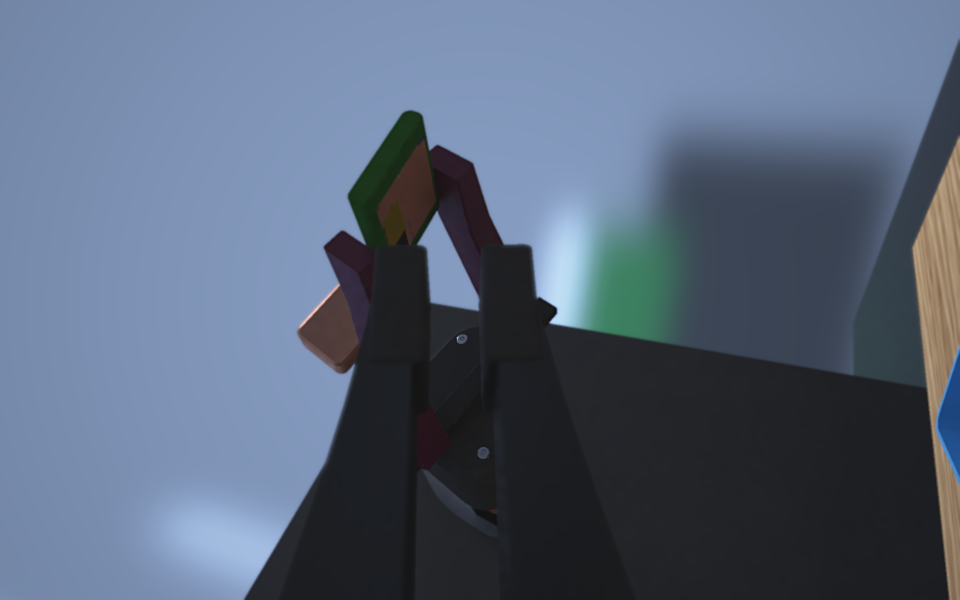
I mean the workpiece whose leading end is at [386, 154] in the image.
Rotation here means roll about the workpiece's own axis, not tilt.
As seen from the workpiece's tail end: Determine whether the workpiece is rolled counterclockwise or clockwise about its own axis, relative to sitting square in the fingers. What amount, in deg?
Clockwise, 16°
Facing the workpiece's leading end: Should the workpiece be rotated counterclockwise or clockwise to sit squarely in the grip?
Clockwise
